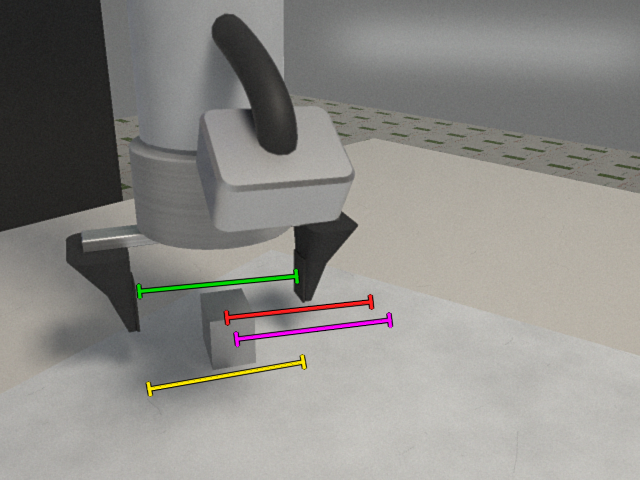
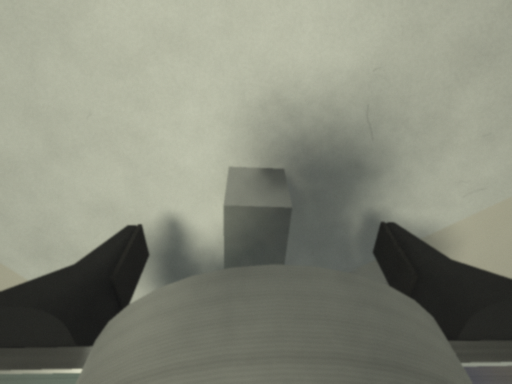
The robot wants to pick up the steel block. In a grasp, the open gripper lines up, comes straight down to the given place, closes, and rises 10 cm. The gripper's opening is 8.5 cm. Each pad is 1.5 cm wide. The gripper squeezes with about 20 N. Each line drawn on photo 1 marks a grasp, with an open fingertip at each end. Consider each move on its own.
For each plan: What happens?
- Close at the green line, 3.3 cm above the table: The fingers miss it, and close on air.
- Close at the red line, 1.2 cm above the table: A finger hits the steel block on the way in.
